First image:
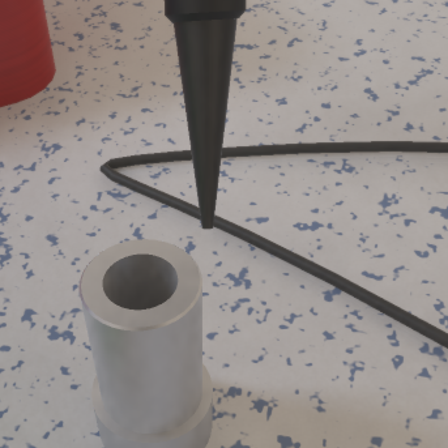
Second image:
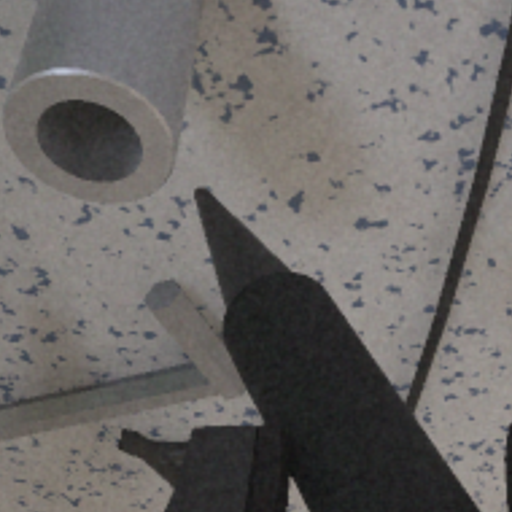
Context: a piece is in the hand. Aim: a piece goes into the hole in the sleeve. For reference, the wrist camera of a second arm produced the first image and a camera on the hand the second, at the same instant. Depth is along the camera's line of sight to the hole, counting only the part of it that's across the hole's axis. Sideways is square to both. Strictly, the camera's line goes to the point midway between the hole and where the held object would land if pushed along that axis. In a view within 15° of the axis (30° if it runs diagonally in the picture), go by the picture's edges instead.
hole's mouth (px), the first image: (140, 281)
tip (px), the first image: (207, 227)
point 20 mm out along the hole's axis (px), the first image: (129, 185)
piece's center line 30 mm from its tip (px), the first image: (205, 29)
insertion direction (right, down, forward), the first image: [0.08, 0.60, 0.79]
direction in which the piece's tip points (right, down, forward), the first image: [0.06, 0.91, 0.41]
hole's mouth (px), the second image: (90, 142)
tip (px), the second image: (201, 193)
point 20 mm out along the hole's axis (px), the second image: (59, 263)
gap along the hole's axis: 3.7 mm
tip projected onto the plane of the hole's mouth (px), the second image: (204, 173)
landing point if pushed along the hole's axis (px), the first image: (207, 243)
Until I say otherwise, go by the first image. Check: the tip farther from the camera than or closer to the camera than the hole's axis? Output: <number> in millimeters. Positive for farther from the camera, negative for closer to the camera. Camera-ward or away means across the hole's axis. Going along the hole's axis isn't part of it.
7.8
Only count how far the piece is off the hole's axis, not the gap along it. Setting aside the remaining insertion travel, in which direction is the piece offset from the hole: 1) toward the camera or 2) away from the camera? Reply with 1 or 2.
2
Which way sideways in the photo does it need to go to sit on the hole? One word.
left
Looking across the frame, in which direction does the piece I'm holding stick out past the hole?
To the right.
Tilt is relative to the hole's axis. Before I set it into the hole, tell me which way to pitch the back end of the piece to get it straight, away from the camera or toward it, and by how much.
Toward the camera by 28°
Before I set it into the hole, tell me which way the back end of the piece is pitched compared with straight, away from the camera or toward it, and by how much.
Away from the camera by 28°
